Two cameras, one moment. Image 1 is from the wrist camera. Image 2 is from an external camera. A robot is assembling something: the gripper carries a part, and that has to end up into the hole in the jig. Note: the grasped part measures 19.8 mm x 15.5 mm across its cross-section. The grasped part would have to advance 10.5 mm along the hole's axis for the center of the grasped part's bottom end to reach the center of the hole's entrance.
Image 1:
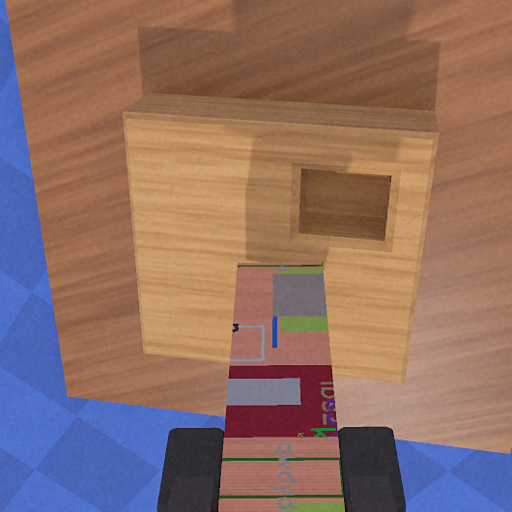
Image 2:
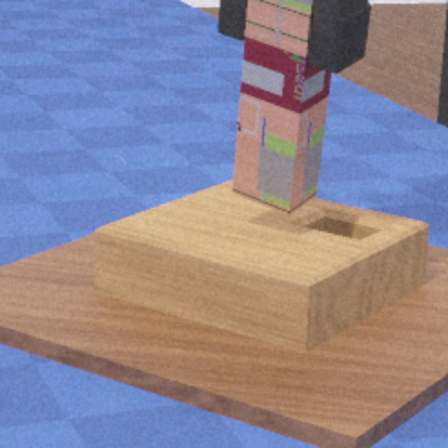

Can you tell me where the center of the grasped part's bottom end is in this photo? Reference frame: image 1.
(280, 287)
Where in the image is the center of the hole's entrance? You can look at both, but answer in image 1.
(342, 208)
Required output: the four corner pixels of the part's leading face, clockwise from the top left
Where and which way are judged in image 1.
(237, 262), (322, 262), (320, 311), (240, 312)
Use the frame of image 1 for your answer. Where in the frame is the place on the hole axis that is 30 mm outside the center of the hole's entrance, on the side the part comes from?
(331, 266)
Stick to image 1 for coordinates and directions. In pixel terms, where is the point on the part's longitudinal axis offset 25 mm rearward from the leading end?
(280, 364)
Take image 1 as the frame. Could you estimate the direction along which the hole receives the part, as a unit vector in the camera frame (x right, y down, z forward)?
[0.16, -0.45, 0.88]
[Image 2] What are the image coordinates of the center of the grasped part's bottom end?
(274, 194)
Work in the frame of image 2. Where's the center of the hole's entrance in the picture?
(340, 223)
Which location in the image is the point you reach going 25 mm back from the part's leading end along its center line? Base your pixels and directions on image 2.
(282, 118)
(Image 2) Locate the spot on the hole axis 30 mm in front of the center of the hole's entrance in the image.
(347, 126)
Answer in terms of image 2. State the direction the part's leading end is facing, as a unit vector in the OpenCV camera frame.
[-0.08, 0.82, 0.57]
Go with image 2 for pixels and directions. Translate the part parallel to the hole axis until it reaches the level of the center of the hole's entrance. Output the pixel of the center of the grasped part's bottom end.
(273, 228)
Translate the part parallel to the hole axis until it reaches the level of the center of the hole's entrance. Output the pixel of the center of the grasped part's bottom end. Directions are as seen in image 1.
(286, 267)
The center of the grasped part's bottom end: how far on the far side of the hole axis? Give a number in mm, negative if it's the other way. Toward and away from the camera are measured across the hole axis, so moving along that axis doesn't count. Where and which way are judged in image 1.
19.7
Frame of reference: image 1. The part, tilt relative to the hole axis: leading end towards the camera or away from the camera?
Towards
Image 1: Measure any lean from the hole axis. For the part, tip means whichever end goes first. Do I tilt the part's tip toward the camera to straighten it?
No.
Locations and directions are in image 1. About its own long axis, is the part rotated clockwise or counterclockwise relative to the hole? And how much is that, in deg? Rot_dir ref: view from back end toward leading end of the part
1° counterclockwise
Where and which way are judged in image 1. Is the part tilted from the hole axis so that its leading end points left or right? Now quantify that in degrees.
11° left
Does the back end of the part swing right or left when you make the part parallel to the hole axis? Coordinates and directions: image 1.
Left
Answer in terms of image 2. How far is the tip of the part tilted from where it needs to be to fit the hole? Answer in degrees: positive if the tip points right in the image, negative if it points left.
-3°
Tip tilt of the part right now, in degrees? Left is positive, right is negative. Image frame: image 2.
+3°
